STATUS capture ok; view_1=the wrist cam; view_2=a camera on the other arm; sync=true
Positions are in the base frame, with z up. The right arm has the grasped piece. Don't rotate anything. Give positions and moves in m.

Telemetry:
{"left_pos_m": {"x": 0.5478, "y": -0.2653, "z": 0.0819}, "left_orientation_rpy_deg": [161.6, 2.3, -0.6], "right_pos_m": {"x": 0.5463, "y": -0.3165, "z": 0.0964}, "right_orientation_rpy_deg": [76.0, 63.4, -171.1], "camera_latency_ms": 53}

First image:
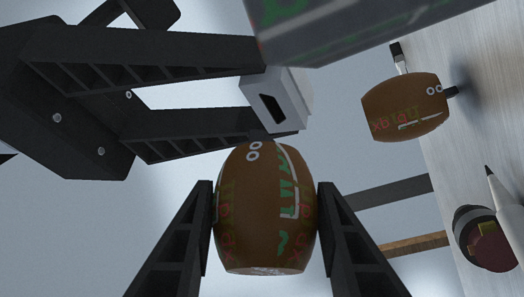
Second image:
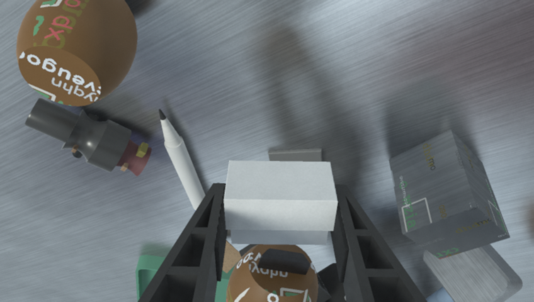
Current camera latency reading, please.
53 ms
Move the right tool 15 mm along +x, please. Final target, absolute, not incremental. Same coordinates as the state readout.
{"x": 0.5613, "y": -0.3165, "z": 0.0964}
